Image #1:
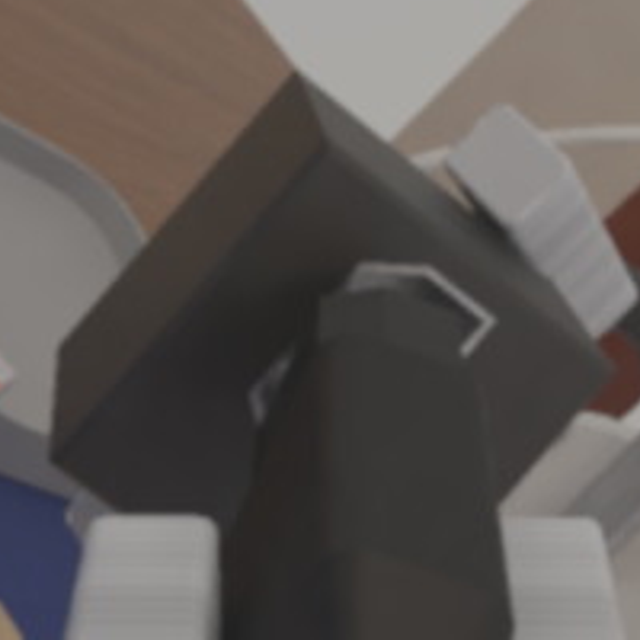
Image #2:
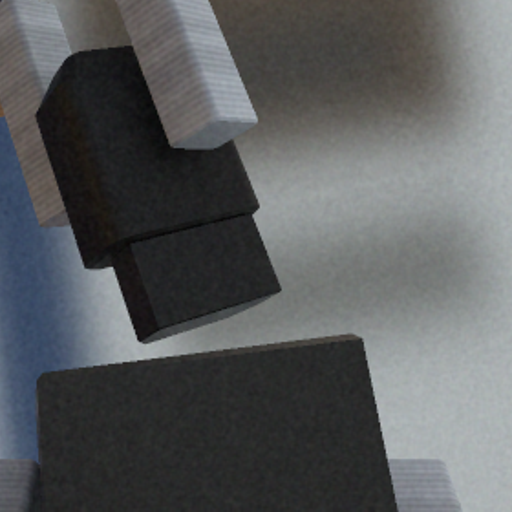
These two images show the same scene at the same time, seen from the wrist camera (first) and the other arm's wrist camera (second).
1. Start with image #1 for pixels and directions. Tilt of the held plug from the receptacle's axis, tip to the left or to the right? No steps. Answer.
right

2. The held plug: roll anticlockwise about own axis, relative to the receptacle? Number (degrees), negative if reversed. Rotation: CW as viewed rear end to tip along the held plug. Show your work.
Across its tip, its midline runs from (287, 363) to (409, 407)
Matched to the receptacle, that would run from (298, 347) to (397, 423)
So it's rolled about 19° anticlockwise
So: 19

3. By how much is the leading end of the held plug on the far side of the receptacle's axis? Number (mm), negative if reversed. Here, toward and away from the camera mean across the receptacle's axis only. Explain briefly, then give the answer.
Image #1: tip at (348, 385), receptacle at (360, 371)
Image #2: tip at (204, 320), receptacle at (214, 369)
Let g be the gap along the axis, d the offset away from image #1's camera, and s the offset to the right in image #1
s ≈ -1.6 mm
In image #1 it looks 0.9 mm out along the axis: 0.43 g + 0.9 d + 0.01 s = 0.9
In image #2 it looks 7.6 mm out along the axis: 0.99 g + 0.1 d + 0.04 s = 7.6
Solving: g = 8.0 mm, d = -2.8 mm
So: -2.8

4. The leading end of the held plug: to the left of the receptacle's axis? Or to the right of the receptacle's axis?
left

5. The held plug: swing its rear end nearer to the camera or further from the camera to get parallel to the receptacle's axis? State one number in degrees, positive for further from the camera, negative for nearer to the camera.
-7
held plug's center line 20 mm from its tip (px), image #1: (349, 523)
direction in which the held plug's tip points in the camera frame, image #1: [0.01, -0.31, 0.95]
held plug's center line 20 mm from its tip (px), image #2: (162, 205)
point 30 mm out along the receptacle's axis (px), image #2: (188, 183)
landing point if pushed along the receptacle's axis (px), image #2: (212, 372)
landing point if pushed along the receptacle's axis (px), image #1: (337, 352)

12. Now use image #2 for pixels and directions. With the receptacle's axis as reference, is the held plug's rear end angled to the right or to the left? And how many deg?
12° left

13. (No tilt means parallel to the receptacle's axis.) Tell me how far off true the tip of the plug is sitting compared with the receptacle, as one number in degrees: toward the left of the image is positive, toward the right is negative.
-12°

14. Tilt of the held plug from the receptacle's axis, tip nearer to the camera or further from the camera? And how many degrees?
3° further

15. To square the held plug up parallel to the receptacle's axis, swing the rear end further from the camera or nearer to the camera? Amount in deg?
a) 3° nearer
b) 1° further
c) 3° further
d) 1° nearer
c
